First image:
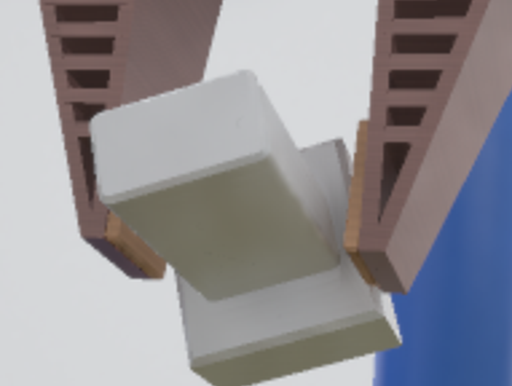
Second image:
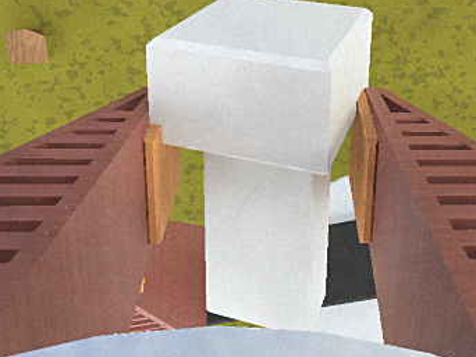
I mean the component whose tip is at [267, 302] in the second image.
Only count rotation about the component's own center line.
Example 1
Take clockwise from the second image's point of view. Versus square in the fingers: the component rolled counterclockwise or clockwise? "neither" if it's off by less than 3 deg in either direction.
clockwise
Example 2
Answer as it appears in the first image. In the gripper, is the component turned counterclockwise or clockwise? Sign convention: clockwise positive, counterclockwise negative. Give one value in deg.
-19.0
